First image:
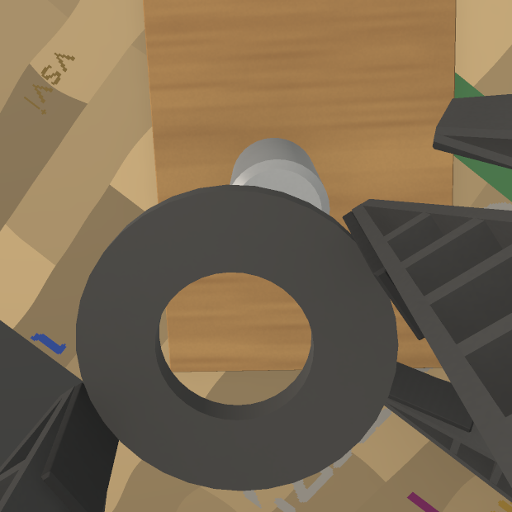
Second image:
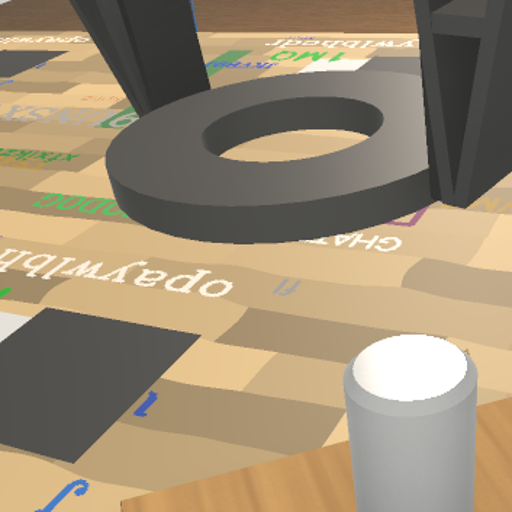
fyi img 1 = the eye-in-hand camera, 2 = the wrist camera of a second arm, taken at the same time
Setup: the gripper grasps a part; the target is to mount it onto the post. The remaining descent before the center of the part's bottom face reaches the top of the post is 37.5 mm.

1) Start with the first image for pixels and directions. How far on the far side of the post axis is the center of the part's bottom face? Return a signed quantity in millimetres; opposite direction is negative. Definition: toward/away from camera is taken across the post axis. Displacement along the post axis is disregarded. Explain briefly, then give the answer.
The first image: leading end at (234, 335), post at (277, 212)
The second image: leading end at (296, 161), post at (409, 365)
Let g be the gap along the axis, d the offset away from the first image's camera, and s the offset to the right in the first image
s ≈ -8.8 mm
In the first image it looks 21.9 mm out along the axis: 0.24 g + 0.96 d + 0.11 s = 21.9
In the second image it looks 33.1 mm out along the axis: 0.82 g - 0.17 d - 0.55 s = 33.1
Solving: g = 37.5 mm, d = 14.5 mm
Answer: +14.5
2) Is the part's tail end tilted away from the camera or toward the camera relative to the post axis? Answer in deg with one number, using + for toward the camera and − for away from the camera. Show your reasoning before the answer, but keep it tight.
If it were straight, the part would be seen about 24° from end-on
It's seen about 24° from end-on
Its tail end leans 24 - 24 = 0°
Answer: 0
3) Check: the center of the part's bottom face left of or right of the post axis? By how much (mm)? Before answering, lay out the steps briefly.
Leading end at (234, 335), post at (277, 212)
Gap along the axis ≈ 37.5 mm
Pushed straight on, it lands at (240, 271)
Its miss has a component of 37.2 px left
Scale that way ≈ 4.22 px/mm
Offset = 37.2 / 4.22 = 8.8 mm
Answer: 8.8 mm left
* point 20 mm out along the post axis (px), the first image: (280, 235)
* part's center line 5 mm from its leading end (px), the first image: (233, 347)
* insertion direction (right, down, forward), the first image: [0.09, -0.21, 0.97]
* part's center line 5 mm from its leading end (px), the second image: (292, 128)
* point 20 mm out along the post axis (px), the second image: (405, 266)
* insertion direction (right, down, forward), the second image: [0.10, 0.76, 0.64]
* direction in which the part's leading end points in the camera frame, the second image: [0.10, 0.76, 0.64]
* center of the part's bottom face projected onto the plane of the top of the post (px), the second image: (321, 357)
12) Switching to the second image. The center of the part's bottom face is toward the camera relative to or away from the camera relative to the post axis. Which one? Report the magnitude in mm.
5.3 mm away
